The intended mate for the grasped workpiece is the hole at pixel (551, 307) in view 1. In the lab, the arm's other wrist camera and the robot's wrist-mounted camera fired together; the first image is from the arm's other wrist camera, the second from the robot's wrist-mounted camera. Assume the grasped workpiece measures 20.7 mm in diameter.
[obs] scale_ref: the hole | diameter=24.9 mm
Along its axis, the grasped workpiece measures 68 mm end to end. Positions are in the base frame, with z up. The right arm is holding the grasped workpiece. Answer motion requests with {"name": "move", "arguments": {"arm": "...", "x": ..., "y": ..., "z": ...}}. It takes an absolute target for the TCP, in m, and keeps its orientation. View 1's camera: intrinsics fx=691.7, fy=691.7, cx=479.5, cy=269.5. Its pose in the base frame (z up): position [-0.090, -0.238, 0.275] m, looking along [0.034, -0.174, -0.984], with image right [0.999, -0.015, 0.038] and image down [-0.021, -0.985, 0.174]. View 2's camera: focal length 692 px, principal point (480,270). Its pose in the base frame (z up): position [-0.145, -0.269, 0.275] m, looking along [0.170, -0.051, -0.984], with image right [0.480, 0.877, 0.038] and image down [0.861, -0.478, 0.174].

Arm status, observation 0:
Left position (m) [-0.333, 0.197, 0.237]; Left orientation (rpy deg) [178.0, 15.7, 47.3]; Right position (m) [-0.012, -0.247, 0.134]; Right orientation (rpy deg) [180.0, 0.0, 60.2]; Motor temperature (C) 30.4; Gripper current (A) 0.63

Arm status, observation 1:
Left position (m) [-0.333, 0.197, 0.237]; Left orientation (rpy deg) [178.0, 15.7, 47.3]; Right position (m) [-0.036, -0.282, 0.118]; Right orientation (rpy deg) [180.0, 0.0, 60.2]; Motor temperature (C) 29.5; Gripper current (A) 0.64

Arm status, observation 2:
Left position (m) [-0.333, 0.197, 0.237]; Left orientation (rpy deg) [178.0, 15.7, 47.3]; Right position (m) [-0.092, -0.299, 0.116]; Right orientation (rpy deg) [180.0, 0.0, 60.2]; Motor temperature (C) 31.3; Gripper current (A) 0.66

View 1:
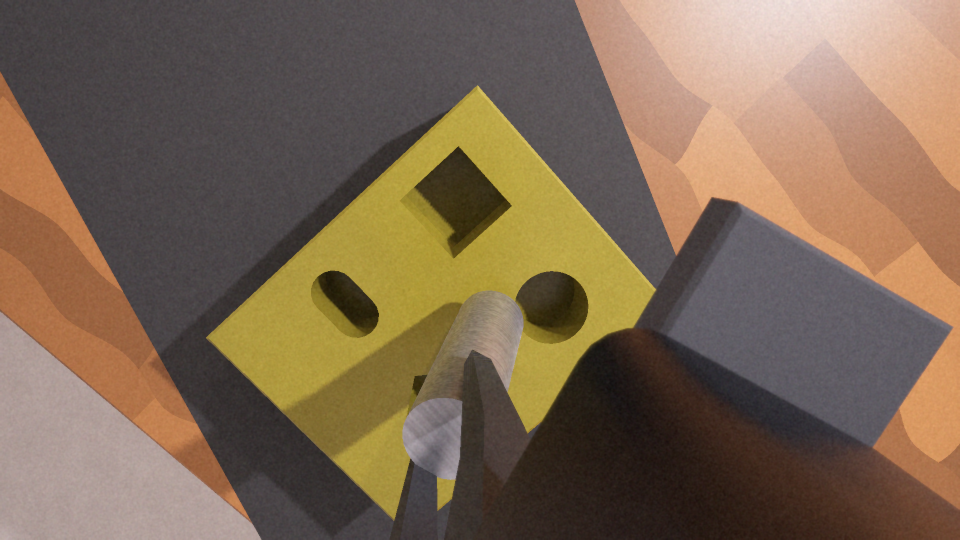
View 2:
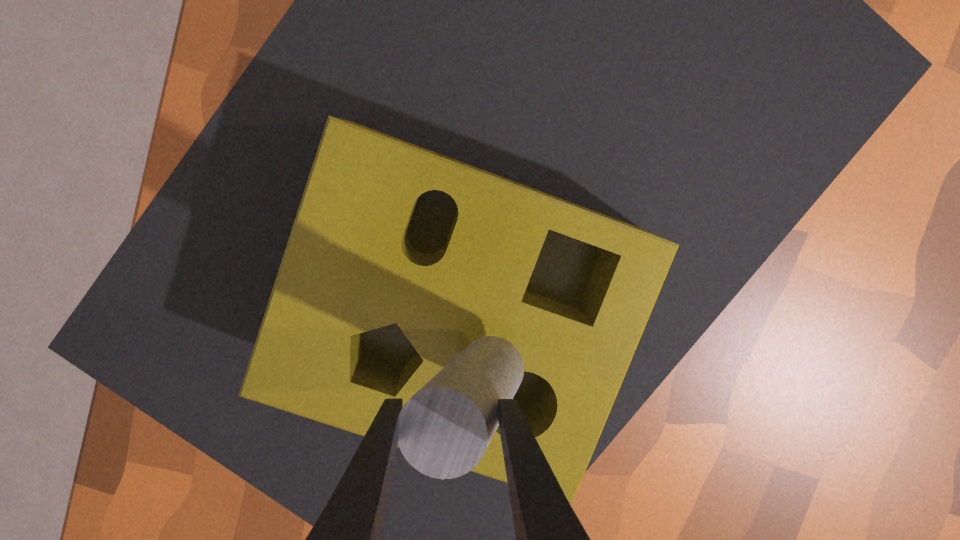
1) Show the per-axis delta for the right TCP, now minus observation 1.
[-0.056, -0.017, -0.002]
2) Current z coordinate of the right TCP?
0.116 m
